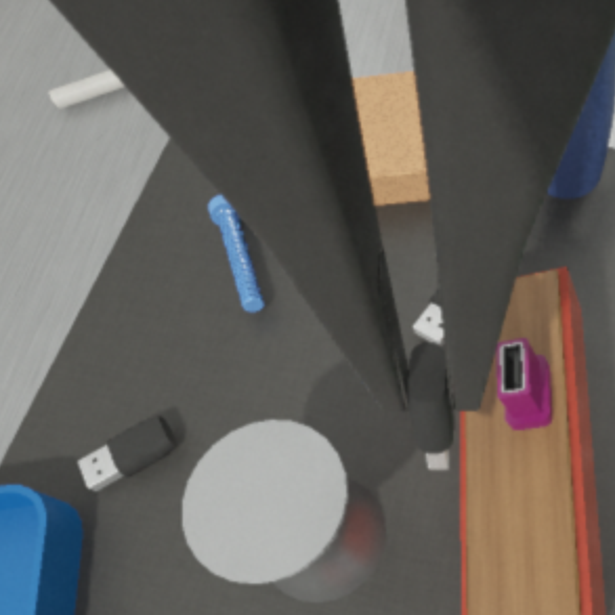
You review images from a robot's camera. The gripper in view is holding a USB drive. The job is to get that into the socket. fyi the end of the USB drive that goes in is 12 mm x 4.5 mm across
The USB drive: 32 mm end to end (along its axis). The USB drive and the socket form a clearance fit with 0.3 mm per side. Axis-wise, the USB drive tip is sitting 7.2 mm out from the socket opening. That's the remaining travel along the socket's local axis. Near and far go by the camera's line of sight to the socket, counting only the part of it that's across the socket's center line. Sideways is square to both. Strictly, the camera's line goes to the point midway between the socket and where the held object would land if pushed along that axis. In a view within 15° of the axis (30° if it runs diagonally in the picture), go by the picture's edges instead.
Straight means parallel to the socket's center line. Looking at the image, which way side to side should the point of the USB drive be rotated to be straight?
Right
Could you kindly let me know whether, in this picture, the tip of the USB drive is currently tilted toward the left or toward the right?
The tip is tilted toward the left.
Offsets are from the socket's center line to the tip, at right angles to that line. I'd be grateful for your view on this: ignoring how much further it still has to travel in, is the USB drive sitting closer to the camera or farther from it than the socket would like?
closer
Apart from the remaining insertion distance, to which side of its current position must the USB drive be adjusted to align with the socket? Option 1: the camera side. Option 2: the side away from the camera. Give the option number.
2
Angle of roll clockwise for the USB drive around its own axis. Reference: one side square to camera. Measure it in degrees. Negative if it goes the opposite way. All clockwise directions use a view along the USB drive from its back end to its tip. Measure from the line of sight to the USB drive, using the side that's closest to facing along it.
10
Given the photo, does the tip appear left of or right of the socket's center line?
Left
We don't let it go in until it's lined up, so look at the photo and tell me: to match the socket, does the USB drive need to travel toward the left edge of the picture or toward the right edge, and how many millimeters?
Toward the right edge, 25.9 mm
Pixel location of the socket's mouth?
[512, 367]
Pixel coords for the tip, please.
[439, 446]
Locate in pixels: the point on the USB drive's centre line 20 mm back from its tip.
[432, 403]
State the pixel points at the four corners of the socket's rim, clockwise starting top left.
[502, 347], [521, 343], [523, 388], [503, 391]
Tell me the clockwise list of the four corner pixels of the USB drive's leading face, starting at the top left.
[430, 424], [449, 423], [448, 469], [428, 469]
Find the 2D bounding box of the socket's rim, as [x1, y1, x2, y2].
[502, 343, 523, 391]
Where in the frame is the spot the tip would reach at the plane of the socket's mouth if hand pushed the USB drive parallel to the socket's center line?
[450, 456]
